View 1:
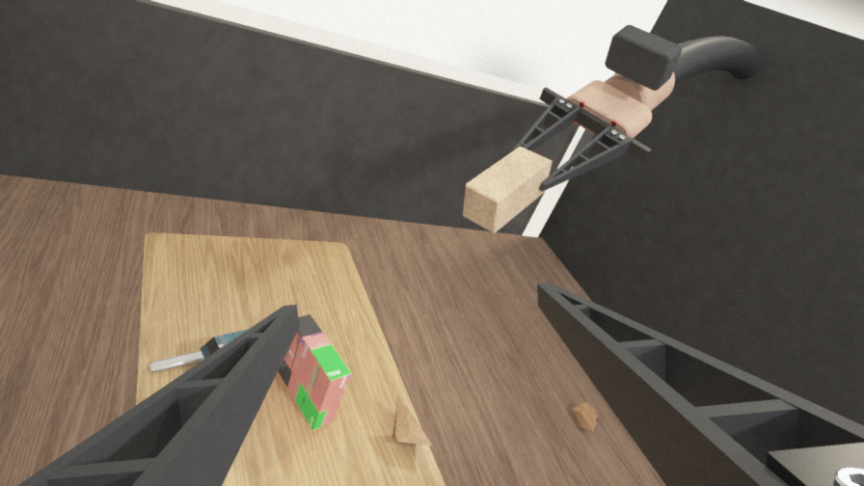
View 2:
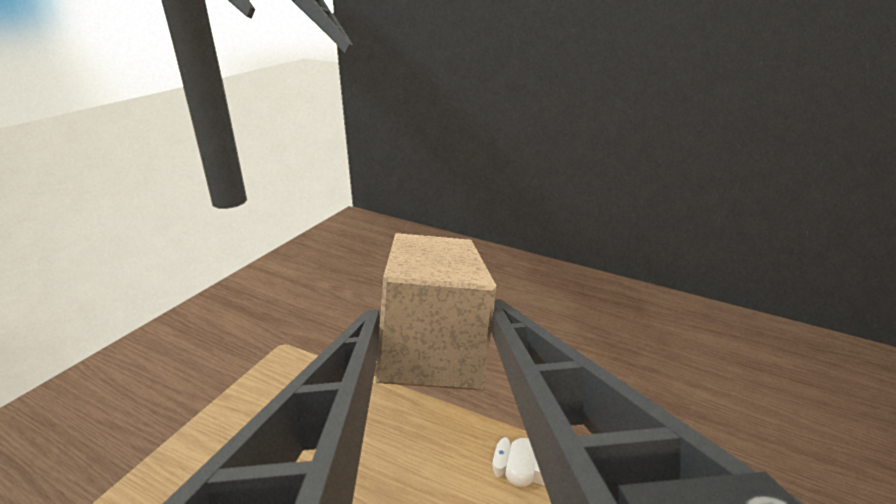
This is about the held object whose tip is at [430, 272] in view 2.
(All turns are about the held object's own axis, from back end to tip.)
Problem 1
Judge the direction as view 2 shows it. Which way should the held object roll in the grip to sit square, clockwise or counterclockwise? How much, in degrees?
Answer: 10° counterclockwise
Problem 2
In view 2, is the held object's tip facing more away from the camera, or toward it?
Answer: Away
